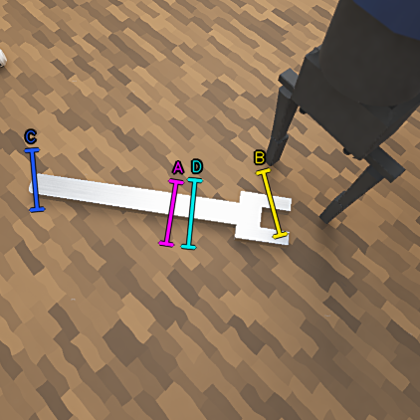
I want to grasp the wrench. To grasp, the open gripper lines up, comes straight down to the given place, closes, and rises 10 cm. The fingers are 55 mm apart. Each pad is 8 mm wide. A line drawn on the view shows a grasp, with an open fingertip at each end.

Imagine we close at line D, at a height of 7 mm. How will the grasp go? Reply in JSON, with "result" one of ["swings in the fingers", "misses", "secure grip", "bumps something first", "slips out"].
{"result": "secure grip"}
